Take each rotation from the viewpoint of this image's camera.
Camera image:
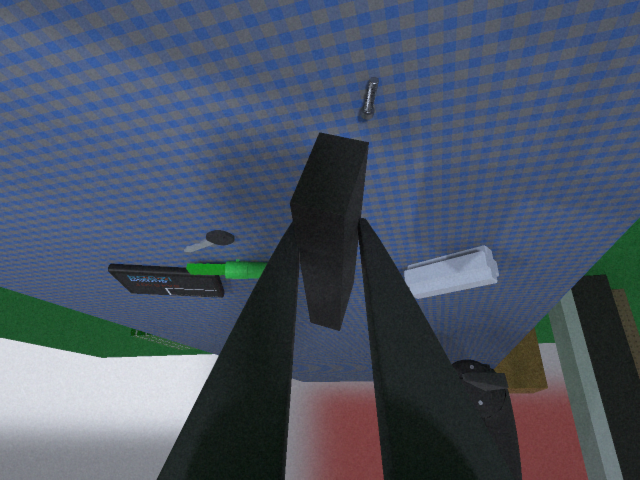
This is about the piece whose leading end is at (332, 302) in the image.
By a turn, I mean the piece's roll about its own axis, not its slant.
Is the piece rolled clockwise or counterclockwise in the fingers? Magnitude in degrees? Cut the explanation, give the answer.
16.3 degrees clockwise
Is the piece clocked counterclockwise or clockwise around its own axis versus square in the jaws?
clockwise
